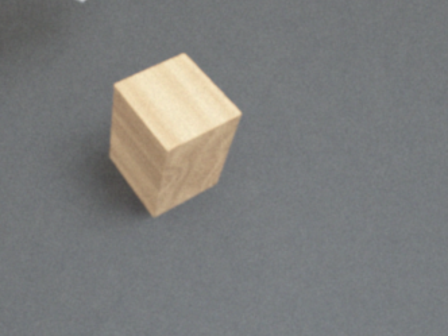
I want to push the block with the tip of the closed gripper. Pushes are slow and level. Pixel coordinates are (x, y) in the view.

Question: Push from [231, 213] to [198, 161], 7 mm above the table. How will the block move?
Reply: It slides, and turns counterclockwise by about 25° (seen from above).
